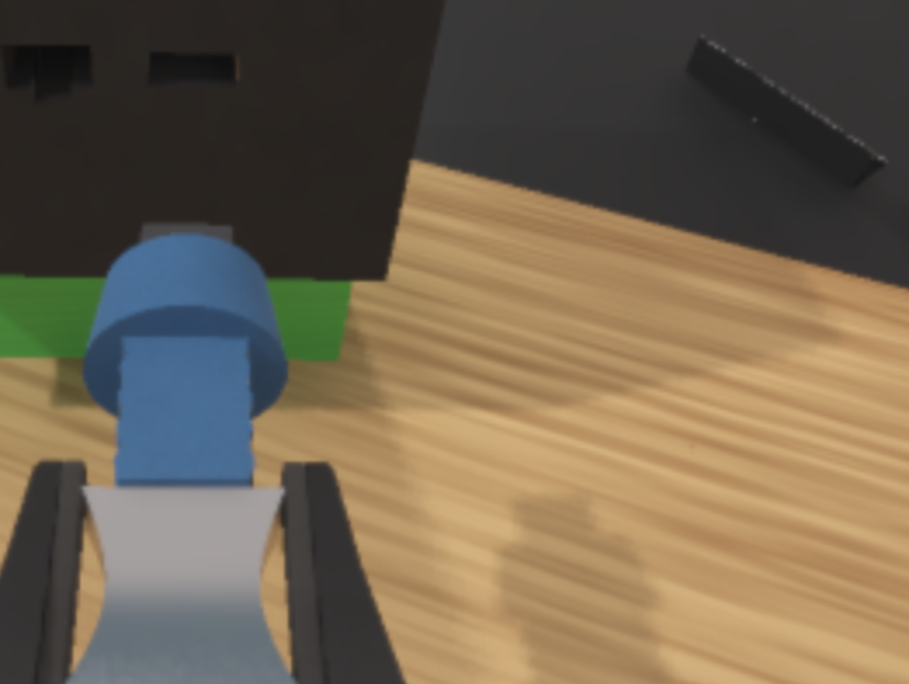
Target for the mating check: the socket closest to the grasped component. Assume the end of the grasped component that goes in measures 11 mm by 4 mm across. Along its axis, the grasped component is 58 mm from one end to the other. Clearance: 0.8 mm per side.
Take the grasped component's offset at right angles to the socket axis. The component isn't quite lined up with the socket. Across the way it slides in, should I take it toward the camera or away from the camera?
toward
